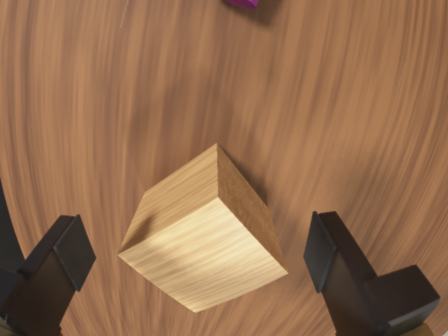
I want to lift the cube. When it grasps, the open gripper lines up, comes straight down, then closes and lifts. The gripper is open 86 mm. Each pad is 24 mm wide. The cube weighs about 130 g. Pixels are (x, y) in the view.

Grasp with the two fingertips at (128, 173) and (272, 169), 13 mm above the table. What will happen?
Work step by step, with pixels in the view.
Way in: clear.
The fingers overlap it by 48 mm from their tips.
They meet a corner or a slope.
That's too steep for friction to hold.
Answer: It slips out as the fingers close.
